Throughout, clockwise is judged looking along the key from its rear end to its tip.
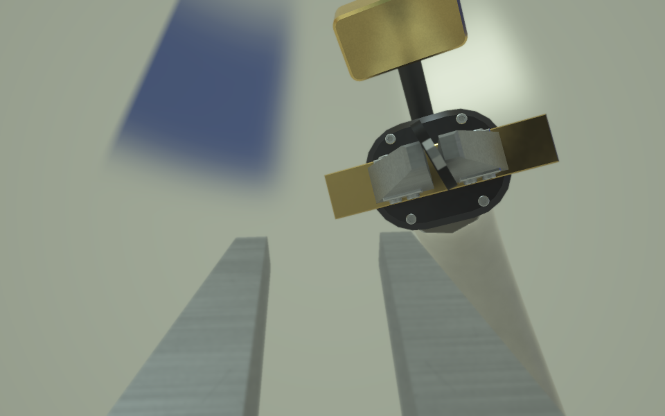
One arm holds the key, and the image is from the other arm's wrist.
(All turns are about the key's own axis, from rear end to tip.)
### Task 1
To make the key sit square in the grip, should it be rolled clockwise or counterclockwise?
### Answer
counterclockwise
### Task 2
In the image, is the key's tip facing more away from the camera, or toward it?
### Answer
toward
